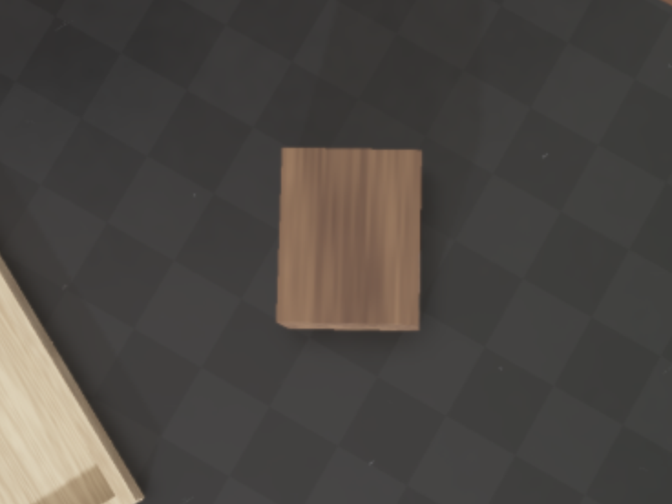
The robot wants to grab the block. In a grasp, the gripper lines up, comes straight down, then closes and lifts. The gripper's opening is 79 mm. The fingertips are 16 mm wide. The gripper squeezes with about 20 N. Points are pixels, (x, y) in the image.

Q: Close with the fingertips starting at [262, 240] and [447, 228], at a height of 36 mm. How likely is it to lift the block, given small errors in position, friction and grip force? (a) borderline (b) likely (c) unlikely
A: b
